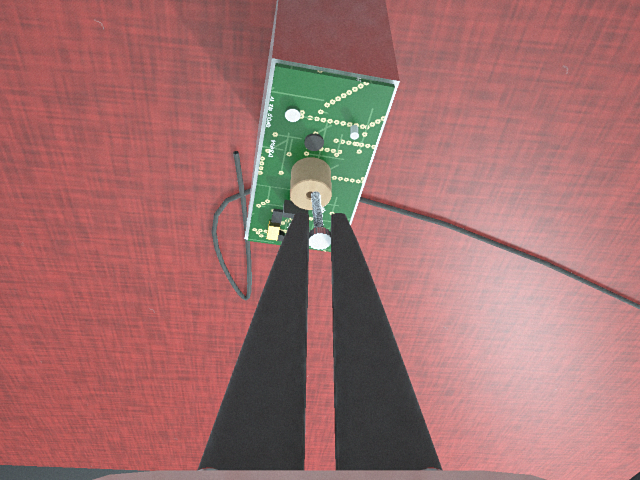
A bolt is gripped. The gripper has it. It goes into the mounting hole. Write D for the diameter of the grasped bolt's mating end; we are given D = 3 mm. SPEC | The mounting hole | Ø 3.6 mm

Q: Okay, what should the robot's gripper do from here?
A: Swing the bolt's back end 4° to the left, pivoting on its tip. Shift the bolt 1.8 mm to the left and 29.2 mm further from the camera. Then guide it straight in.
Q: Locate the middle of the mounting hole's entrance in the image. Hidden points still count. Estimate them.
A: [310, 195]
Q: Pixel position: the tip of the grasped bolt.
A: [315, 194]
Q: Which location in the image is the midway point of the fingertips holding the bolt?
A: [320, 224]
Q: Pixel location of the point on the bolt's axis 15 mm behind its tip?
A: [318, 227]
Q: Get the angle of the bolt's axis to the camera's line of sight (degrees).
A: 42
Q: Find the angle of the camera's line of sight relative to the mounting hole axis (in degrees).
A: 42
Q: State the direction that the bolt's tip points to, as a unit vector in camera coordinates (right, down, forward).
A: [-0.07, -0.73, 0.68]
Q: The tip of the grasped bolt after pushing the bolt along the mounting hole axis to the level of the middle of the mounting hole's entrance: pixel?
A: [316, 136]
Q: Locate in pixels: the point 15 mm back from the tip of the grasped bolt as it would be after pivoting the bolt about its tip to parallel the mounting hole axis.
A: [315, 227]
